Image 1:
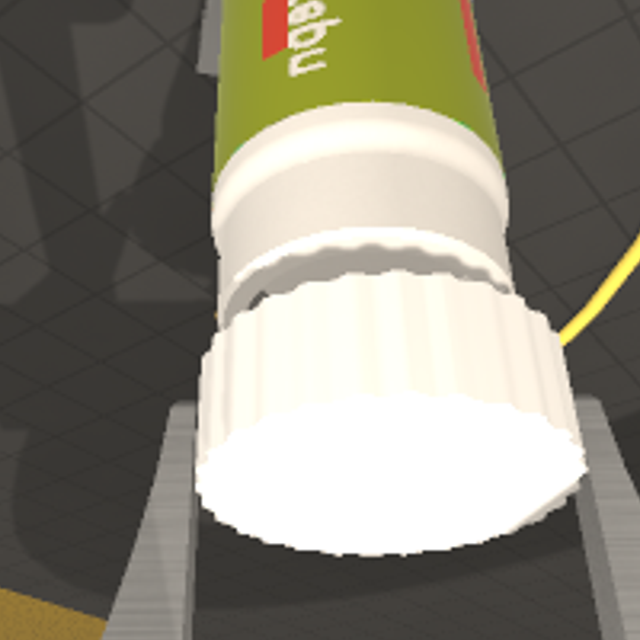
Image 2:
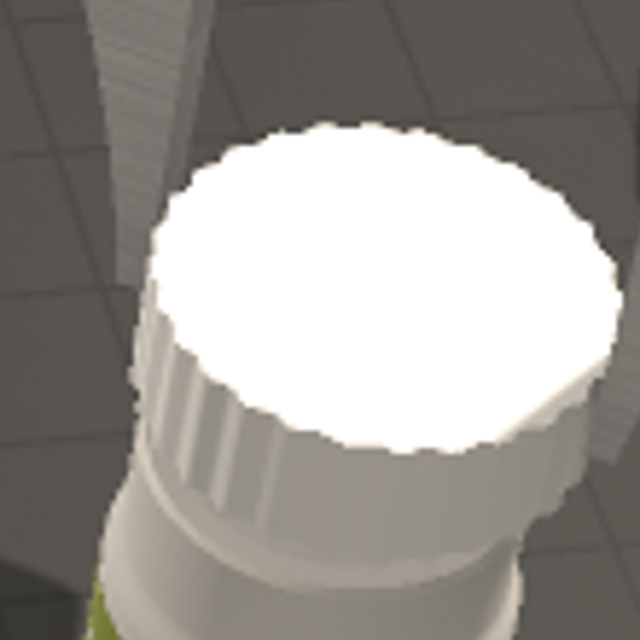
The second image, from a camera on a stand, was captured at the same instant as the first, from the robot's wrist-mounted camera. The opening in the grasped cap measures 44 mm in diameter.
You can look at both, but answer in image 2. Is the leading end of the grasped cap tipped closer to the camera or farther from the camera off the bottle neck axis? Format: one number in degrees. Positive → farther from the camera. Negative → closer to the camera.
0
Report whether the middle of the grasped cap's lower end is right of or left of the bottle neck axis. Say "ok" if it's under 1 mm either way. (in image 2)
right
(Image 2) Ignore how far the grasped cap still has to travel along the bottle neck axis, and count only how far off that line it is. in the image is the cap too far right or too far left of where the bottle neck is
too far right
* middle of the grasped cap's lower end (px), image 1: (379, 378)
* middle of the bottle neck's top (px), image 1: (365, 326)
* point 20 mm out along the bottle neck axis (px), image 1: (374, 452)
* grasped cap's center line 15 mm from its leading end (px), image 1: (386, 478)
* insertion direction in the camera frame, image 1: [0.00, -0.82, 0.58]
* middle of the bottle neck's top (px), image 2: (336, 448)
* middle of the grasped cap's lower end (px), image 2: (362, 393)
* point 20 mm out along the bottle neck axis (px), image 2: (365, 316)
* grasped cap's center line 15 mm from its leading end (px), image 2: (384, 292)
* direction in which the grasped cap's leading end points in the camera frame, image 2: [-0.02, 0.70, 0.72]
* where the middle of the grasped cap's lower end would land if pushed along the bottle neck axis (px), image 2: (350, 451)
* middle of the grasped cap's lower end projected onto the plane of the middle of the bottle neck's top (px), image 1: (375, 325)
